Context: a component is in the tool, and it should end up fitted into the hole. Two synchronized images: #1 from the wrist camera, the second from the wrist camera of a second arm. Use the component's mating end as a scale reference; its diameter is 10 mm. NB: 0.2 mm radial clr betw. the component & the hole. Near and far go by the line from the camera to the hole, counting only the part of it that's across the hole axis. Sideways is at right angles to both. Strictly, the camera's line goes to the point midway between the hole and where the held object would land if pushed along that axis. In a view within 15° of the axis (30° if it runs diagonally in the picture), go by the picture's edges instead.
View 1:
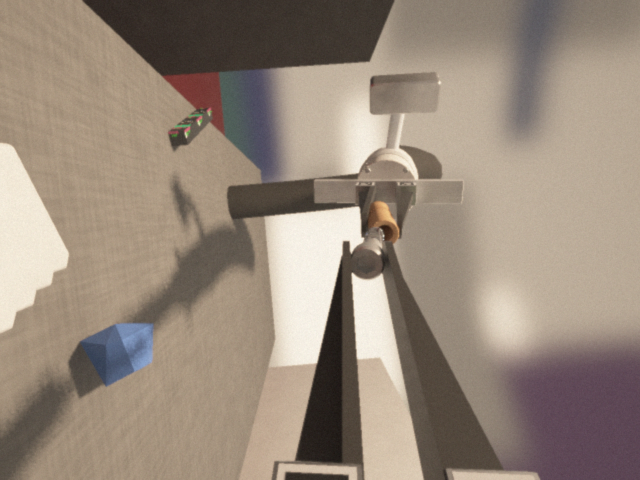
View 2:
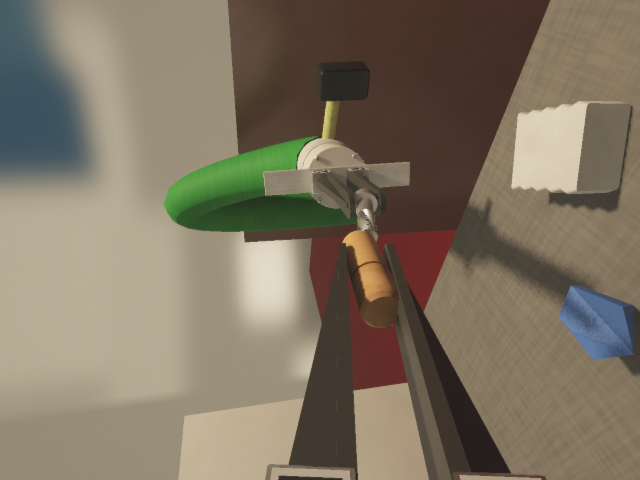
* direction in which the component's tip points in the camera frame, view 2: [-0.07, 0.48, -0.88]
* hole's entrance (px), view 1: (384, 234)
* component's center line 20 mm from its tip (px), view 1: (372, 245)
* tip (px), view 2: (368, 237)
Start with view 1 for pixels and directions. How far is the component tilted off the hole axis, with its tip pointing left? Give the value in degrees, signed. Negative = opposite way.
-7
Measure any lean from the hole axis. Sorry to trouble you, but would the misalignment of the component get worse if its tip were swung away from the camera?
Yes
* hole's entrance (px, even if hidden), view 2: (358, 245)
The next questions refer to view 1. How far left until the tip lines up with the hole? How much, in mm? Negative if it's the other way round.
-5
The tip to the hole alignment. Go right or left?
right
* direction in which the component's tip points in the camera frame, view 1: [0.22, -0.26, 0.94]
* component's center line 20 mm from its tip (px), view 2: (366, 220)
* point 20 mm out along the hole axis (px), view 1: (387, 245)
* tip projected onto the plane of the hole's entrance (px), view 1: (374, 232)
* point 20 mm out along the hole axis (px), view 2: (352, 228)
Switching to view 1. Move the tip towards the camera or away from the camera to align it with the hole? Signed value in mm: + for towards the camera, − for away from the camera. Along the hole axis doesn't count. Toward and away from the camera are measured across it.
-3
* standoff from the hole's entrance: 6 mm
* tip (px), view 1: (374, 235)
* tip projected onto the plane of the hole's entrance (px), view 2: (370, 242)
